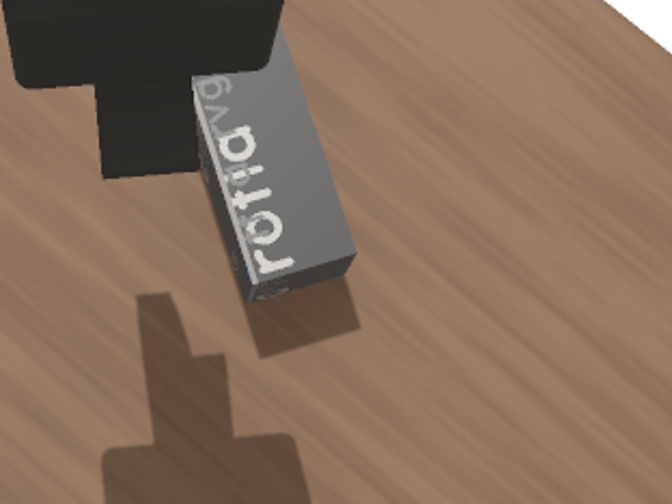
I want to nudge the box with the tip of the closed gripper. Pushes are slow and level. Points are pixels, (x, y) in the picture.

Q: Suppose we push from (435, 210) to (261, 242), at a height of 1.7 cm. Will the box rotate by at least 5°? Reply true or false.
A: true
